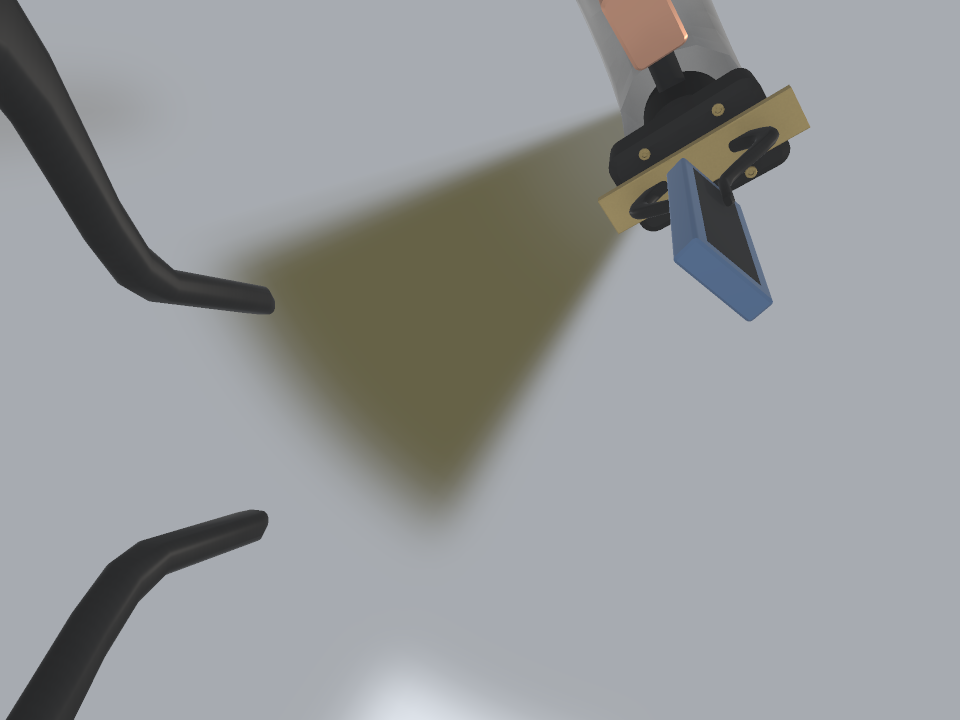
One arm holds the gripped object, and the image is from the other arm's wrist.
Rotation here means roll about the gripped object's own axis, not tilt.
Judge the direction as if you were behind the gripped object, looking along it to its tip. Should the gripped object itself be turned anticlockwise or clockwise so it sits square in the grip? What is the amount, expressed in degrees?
anticlockwise, 18°
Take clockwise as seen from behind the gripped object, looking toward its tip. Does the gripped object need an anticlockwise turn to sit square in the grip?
yes
